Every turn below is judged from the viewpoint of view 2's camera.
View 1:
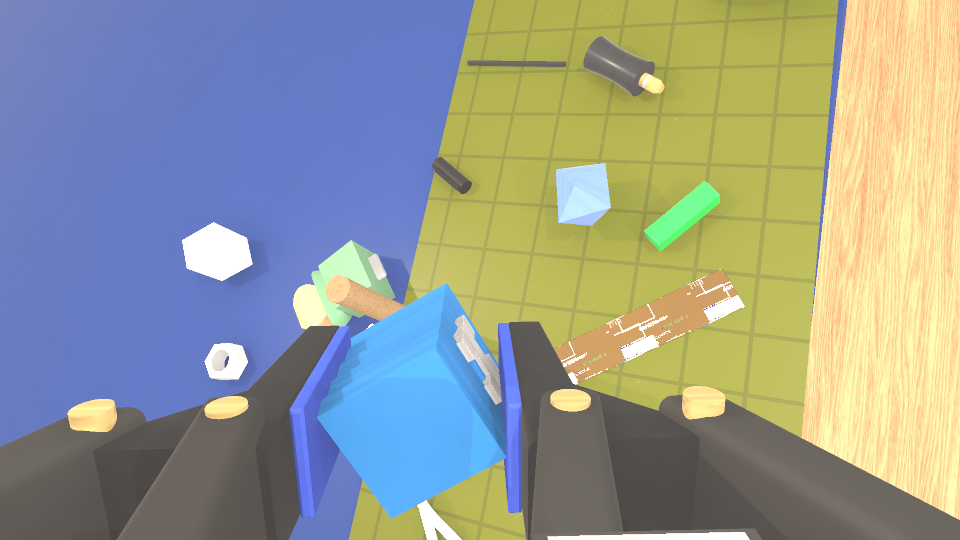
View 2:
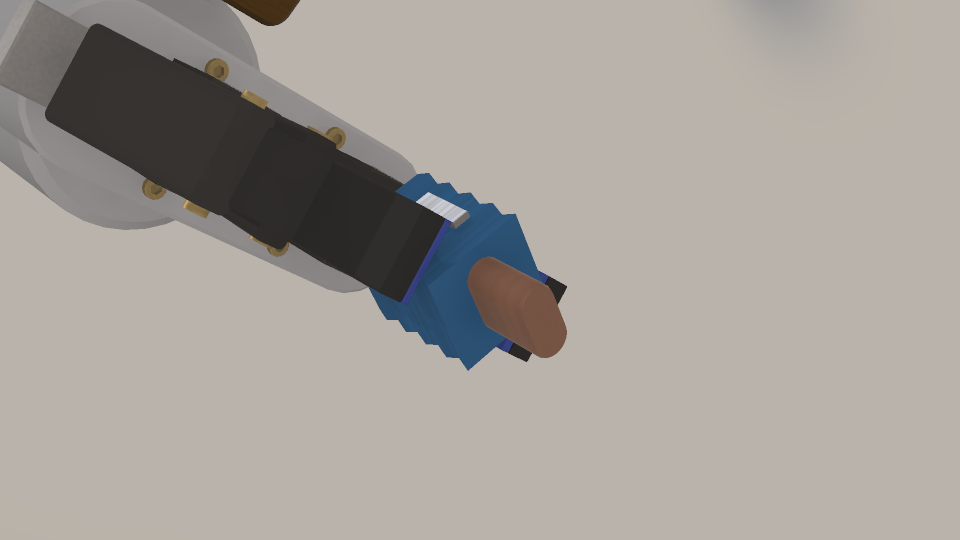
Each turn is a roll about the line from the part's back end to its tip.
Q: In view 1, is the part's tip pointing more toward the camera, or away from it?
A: away
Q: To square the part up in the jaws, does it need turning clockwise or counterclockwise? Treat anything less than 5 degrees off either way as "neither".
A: counterclockwise
